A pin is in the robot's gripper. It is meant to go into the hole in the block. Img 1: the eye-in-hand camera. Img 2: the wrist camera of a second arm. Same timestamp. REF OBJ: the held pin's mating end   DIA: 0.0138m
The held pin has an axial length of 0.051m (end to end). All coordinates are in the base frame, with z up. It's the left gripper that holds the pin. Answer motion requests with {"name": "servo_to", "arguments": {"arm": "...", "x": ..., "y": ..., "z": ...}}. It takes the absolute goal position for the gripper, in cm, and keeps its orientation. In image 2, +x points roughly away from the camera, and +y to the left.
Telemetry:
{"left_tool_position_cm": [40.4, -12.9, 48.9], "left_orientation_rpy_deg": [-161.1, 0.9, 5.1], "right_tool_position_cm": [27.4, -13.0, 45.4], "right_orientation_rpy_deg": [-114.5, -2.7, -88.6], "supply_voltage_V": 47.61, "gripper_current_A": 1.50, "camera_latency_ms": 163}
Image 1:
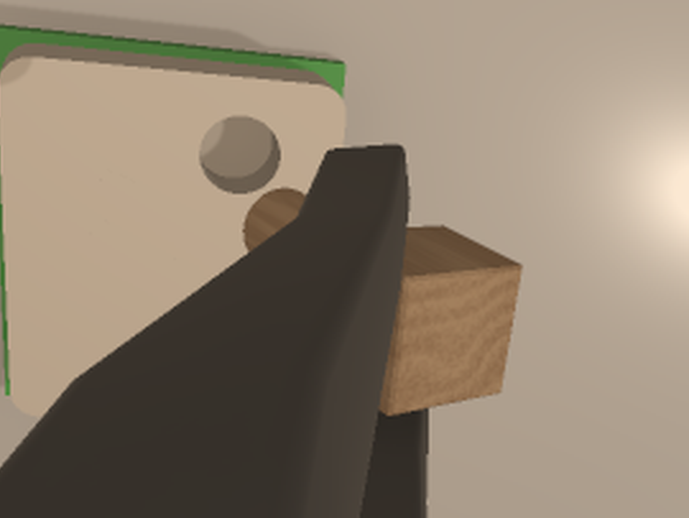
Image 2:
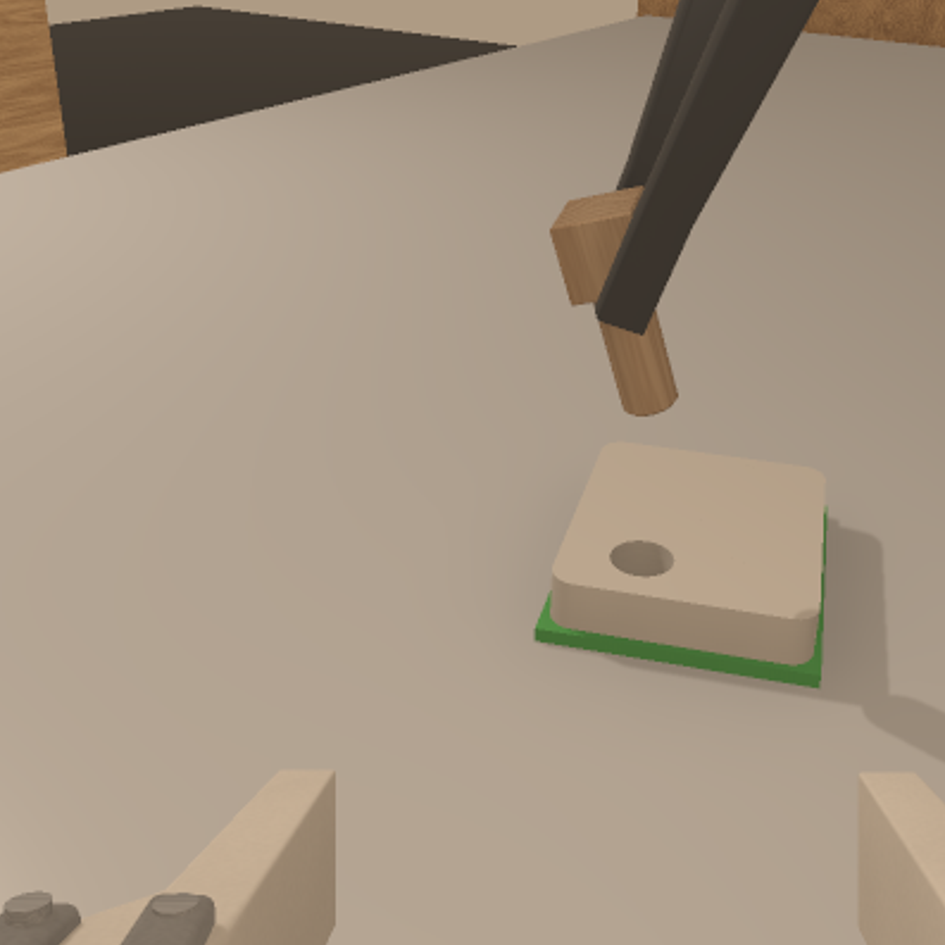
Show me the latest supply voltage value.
47.61 V
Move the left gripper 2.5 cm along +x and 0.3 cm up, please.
{"name": "servo_to", "arguments": {"arm": "left", "x": 42.9, "y": -12.9, "z": 49.2}}
